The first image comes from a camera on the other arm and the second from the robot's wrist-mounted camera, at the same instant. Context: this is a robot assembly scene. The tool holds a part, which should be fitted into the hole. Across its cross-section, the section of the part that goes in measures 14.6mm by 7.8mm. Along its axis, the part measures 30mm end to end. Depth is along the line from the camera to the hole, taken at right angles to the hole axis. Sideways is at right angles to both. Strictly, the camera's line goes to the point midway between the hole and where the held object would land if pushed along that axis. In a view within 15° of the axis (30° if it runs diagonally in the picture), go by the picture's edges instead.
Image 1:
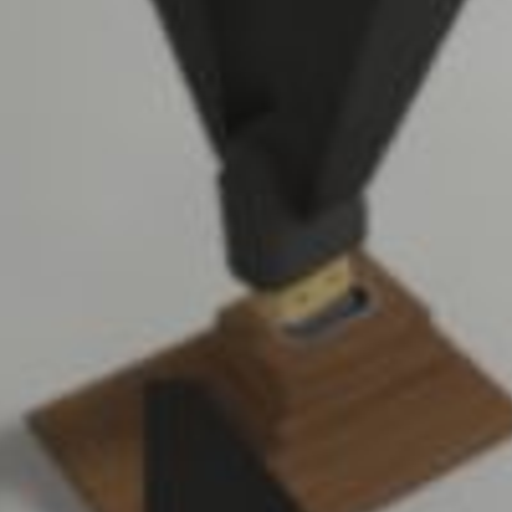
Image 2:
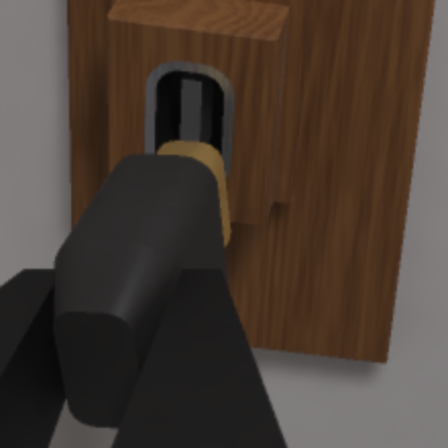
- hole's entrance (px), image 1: (322, 308)
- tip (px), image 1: (302, 296)
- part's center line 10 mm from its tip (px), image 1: (297, 241)
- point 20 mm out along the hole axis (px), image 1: (318, 205)
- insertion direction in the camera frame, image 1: [0.10, 0.81, 0.57]
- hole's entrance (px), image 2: (189, 127)
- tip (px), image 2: (194, 195)
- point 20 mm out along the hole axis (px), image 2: (144, 224)
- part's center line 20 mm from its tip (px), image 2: (136, 303)
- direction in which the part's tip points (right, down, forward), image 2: [0.09, -0.45, 0.89]
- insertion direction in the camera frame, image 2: [0.02, -0.46, 0.89]
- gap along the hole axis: 6.8 mm
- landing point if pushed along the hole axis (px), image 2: (207, 163)
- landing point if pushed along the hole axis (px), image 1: (304, 330)

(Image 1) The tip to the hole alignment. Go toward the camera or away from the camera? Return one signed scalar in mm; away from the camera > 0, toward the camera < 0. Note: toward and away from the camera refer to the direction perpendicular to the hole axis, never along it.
4.6

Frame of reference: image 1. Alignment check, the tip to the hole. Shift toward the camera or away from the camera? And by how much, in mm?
4.6 mm away

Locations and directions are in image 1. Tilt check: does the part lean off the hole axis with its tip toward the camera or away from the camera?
toward

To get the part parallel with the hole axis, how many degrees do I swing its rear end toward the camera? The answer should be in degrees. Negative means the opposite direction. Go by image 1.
3

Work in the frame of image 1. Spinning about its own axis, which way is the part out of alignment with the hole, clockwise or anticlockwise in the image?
It's out anticlockwise.

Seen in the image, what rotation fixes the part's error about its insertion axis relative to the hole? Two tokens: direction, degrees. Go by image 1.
clockwise 8

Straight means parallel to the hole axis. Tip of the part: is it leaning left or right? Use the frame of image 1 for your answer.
Right.

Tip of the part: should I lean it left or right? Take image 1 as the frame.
Left.

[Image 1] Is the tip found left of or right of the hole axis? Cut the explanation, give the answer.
left

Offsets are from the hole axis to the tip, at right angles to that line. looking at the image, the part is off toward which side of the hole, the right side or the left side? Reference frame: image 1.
the left side
